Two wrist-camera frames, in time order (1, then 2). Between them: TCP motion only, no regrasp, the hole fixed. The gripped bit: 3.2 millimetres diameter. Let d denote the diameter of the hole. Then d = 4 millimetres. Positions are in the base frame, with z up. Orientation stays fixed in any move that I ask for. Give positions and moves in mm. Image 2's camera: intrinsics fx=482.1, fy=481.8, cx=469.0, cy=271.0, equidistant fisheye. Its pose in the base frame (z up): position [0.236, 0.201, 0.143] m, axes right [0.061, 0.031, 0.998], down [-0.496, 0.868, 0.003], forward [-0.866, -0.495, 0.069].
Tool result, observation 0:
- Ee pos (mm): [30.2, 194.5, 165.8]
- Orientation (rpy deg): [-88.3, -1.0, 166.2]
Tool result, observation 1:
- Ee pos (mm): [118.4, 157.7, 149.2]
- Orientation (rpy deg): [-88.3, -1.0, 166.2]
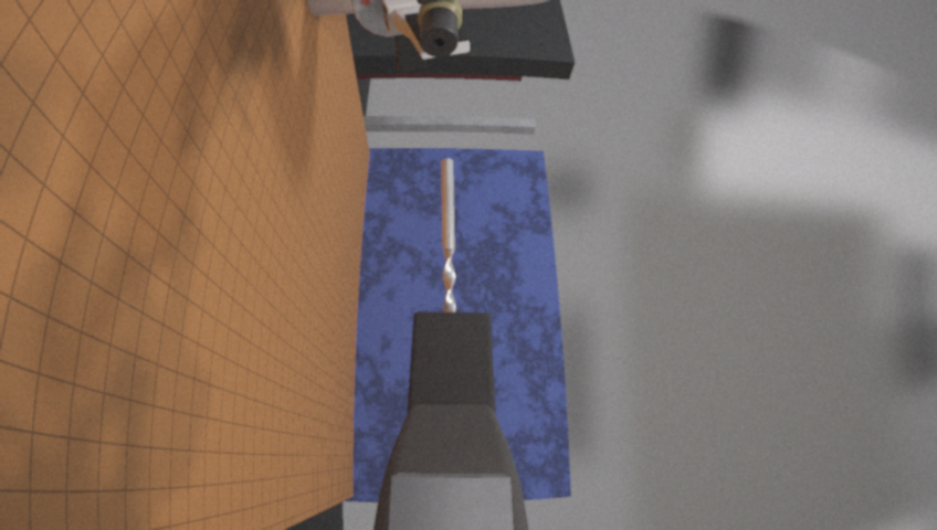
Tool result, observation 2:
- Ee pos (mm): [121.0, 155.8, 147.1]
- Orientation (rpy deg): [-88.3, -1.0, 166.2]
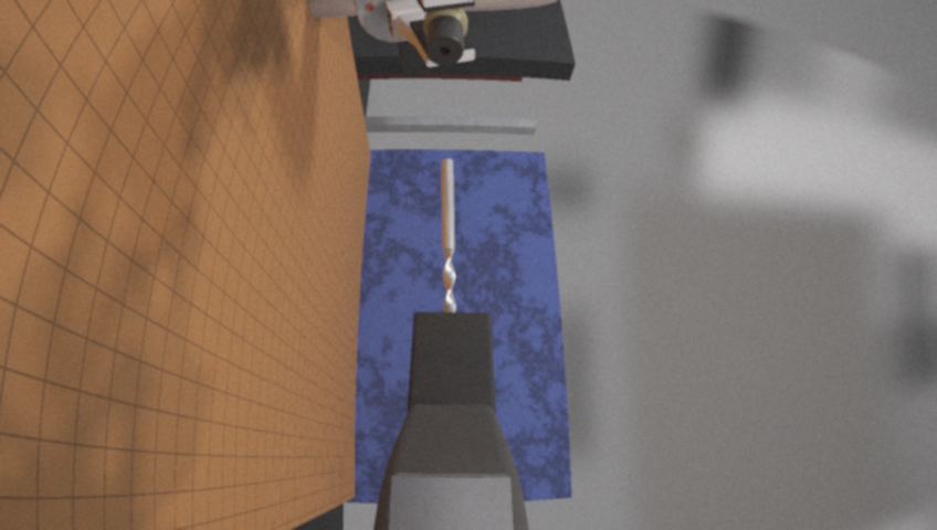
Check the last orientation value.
[-88.3, -1.0, 166.2]
